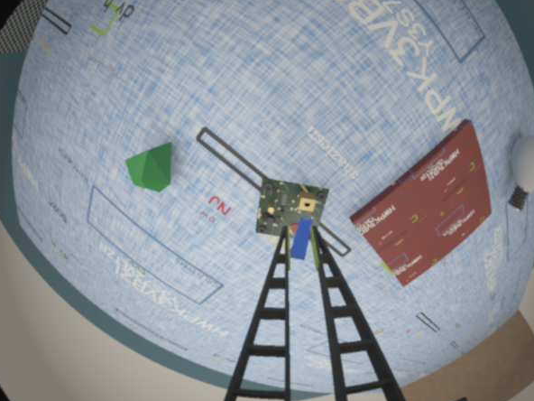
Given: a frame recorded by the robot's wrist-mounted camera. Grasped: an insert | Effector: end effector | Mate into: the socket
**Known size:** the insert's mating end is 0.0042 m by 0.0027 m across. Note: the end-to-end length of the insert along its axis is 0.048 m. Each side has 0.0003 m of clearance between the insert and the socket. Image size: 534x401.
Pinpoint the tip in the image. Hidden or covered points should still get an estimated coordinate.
(308, 211)
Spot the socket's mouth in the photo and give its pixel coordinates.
(307, 204)
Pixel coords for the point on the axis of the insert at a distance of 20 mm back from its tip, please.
(304, 226)
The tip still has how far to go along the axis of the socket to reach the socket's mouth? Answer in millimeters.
9.5 mm
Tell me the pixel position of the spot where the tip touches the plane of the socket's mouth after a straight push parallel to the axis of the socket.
(307, 205)
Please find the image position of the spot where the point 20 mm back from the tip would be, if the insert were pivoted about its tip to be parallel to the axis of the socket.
(311, 228)
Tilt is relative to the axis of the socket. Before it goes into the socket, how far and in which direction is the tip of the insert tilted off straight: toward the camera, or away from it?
5° away from the camera
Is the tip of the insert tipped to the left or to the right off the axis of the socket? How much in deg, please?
11° right
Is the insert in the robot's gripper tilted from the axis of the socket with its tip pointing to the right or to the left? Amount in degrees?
11° right
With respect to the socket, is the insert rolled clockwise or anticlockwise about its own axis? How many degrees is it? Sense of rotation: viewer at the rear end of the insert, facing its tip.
Can't tell exactly from this view: probably between 22° clockwise and 23° anticlockwise. I'd look again from closer, or from another side.
